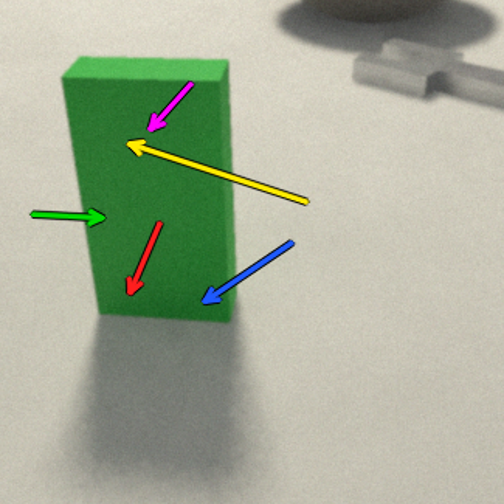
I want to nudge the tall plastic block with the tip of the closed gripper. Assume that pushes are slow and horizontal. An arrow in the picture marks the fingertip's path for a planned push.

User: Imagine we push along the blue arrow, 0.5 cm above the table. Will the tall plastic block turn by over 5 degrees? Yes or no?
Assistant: Yes
